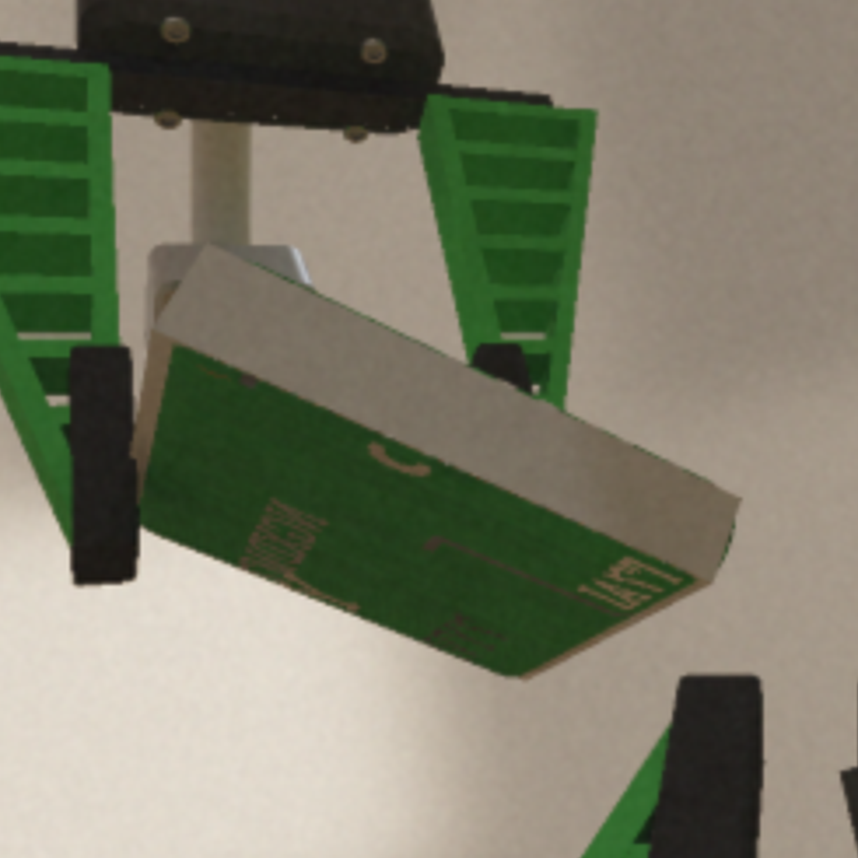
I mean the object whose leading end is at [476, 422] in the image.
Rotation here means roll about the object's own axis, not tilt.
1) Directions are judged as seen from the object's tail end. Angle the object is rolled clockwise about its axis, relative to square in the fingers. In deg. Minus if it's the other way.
-29
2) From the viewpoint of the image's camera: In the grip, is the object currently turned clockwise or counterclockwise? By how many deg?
Clockwise, 29 deg
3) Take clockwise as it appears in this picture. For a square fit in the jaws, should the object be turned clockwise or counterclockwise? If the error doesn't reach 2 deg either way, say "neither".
Counterclockwise
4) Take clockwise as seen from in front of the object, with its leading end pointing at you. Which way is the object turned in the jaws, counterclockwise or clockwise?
Clockwise
